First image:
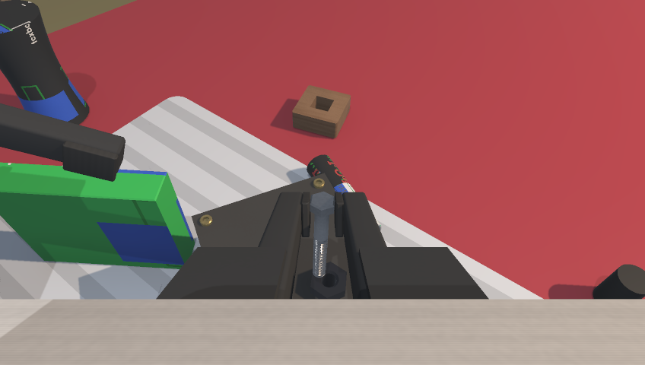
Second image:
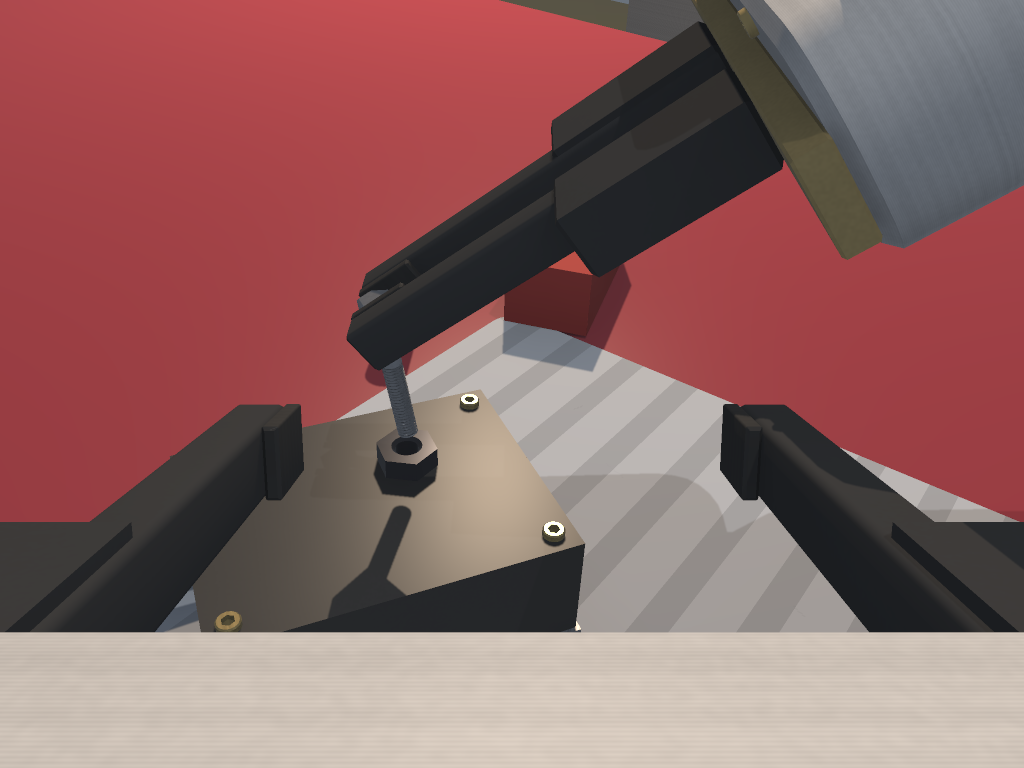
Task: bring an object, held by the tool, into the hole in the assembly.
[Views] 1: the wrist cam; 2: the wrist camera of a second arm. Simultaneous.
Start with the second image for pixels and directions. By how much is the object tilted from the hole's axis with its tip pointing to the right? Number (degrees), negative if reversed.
9
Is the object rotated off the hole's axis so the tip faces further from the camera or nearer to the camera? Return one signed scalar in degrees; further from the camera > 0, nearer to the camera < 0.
-2
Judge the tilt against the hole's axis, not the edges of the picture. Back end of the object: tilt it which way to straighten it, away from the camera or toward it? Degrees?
Toward the camera, 2°
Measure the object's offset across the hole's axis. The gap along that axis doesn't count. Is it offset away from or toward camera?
Toward
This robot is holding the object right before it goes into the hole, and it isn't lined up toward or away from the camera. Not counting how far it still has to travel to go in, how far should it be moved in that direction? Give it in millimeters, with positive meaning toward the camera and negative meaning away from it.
-4.0 mm
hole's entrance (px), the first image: [328, 279]
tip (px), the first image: [319, 272]
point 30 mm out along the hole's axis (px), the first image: [332, 237]
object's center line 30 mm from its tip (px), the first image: [321, 215]
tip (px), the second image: [408, 432]
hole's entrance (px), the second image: [406, 445]
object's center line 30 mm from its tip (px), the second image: [382, 326]
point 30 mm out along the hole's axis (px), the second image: [402, 344]
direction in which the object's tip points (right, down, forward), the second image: [0.13, 0.82, 0.55]
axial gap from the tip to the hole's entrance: 7.3 mm
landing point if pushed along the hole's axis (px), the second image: [409, 455]
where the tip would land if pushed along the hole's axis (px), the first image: [318, 281]
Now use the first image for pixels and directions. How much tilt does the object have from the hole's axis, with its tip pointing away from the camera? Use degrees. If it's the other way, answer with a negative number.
-9
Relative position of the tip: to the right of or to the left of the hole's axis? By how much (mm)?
left, 3.9 mm
